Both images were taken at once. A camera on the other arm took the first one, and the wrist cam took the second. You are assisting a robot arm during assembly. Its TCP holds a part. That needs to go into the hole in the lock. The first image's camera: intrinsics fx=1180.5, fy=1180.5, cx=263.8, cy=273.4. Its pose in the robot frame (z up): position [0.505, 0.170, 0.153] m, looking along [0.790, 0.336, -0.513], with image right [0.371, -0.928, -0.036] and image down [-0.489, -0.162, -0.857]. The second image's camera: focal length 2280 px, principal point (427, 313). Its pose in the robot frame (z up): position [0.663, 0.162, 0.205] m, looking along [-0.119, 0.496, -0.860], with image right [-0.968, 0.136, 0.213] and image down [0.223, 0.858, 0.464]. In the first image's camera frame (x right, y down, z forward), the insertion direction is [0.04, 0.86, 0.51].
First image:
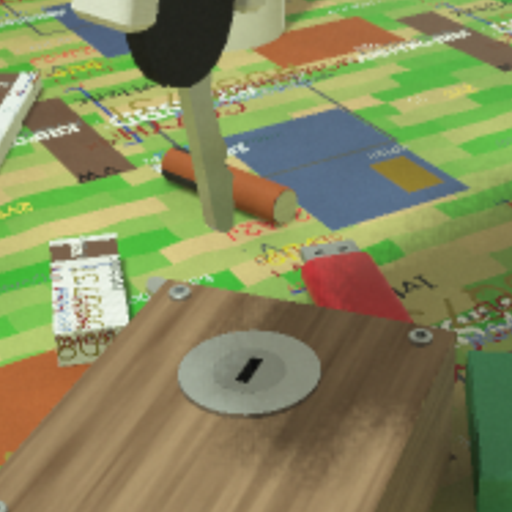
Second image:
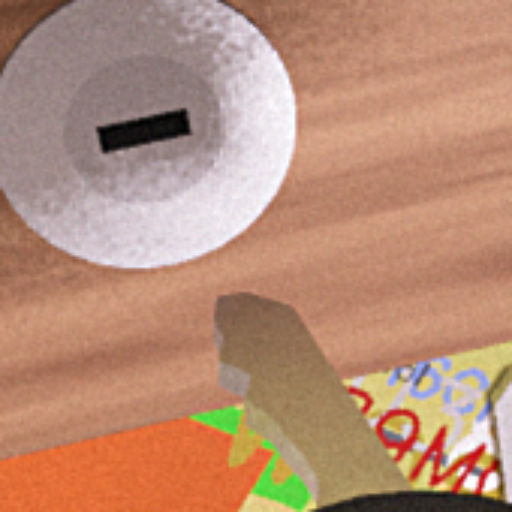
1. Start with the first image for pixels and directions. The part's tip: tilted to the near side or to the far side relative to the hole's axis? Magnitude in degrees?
6° to the far side
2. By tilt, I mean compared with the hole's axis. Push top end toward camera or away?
away
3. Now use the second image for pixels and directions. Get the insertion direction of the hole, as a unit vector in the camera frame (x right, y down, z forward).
[-0.21, -0.46, 0.86]
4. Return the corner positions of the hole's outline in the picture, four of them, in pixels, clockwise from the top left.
(95, 127), (186, 107), (192, 134), (102, 154)
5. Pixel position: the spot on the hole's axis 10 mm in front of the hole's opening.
(157, 180)
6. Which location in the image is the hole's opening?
(144, 130)
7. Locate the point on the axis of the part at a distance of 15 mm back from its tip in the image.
(296, 412)
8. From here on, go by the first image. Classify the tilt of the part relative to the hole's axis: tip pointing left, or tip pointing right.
Right
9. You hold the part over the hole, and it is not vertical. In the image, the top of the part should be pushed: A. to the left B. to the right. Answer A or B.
B
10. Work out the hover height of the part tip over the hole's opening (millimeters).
29.7
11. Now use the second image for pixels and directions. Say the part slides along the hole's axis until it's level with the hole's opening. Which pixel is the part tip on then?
(182, 141)
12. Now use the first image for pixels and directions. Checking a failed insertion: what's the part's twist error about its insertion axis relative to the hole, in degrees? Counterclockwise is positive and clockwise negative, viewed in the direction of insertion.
-9°
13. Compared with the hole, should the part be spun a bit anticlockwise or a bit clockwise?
anticlockwise
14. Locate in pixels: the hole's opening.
(249, 370)
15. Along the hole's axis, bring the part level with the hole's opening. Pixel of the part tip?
(234, 377)
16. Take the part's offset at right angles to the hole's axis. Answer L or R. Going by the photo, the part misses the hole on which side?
L
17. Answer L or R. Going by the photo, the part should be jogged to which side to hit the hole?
R
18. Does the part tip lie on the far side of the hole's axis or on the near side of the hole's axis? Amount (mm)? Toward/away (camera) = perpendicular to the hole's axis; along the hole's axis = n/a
1.9 mm to the near side
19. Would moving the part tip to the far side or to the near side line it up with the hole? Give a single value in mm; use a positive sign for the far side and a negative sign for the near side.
1.9
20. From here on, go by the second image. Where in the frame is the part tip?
(231, 306)
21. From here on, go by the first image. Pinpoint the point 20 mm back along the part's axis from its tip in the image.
(204, 122)
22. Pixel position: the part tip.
(225, 228)
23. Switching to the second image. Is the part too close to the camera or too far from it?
Too far
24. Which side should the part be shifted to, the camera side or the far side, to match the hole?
The camera side, 1.9 mm.
